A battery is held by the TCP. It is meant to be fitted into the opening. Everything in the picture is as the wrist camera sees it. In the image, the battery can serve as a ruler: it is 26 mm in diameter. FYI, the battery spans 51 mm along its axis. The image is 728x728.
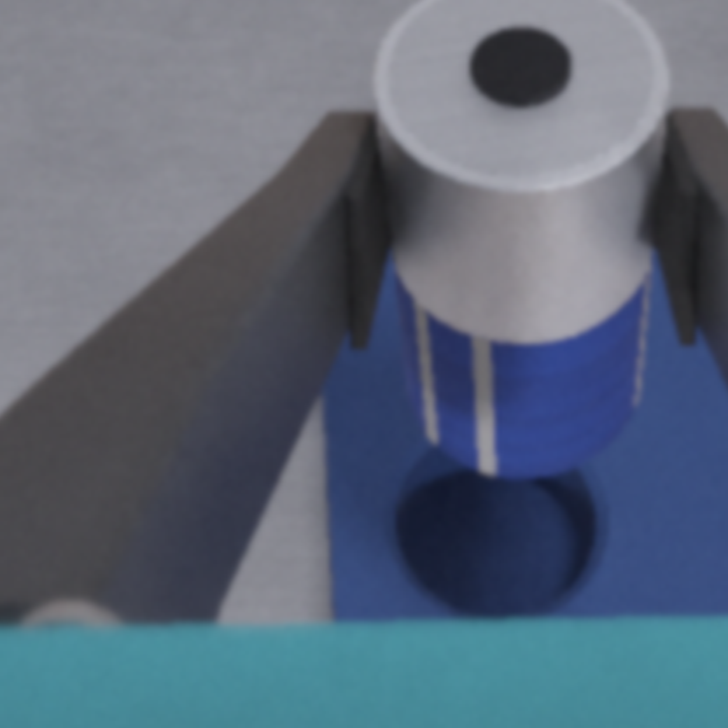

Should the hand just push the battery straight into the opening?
No. Swing the battery's top 7° right and 2° toward the camera, pivoting on its leading end. Move the battery 3.0 mm away from the camera. Then push it straight in.
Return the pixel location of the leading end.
(523, 373)
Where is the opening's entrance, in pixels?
(497, 514)
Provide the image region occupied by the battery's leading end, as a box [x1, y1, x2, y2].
[406, 277, 640, 479]
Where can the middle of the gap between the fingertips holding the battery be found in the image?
(522, 174)
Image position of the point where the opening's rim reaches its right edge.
(596, 535)
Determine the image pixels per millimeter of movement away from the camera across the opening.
7.1
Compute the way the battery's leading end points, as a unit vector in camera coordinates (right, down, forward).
[-0.01, 0.65, 0.76]
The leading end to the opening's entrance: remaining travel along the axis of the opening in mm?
44.0 mm
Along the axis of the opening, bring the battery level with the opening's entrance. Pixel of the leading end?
(490, 534)
